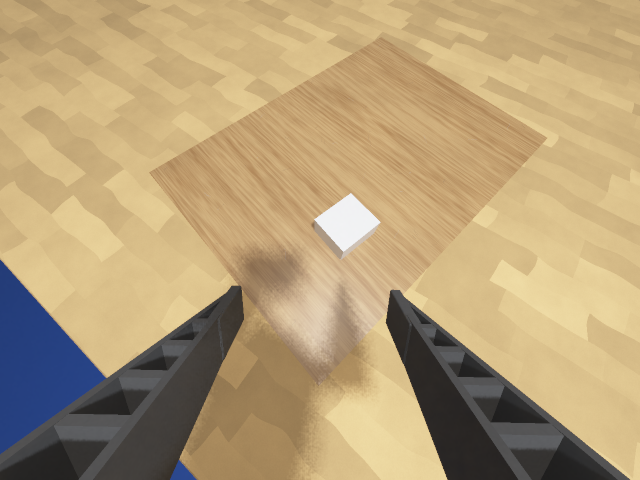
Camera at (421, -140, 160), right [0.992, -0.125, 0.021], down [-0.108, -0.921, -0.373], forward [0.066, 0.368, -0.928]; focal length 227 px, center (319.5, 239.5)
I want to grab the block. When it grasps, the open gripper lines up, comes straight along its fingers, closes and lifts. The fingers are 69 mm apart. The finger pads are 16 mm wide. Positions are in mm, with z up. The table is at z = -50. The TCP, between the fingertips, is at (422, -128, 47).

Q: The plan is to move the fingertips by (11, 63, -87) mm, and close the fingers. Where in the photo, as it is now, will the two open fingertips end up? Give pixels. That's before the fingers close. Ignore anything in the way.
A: (282, 243) and (355, 245)

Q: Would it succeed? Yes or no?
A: No
